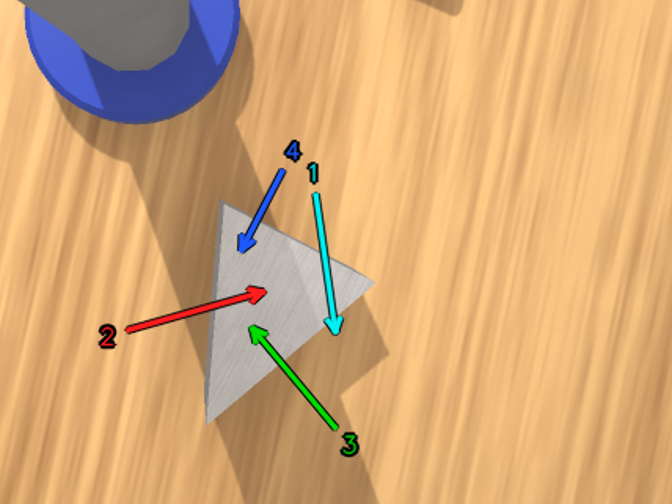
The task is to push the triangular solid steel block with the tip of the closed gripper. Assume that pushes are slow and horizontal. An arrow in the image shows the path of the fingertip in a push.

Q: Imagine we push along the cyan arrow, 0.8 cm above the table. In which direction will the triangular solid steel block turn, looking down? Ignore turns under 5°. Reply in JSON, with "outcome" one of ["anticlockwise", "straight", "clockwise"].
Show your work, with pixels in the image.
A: The push goes from (315, 194) to (335, 331).
In the image, it goes mostly down.
The center of mass is at (263, 294). Projected to the push's height, it's at (260, 289).
The push's line passes right of the center of mass.
Pushing down, right of the center of mass, turns it clockwise.
Answer: {"outcome": "clockwise"}
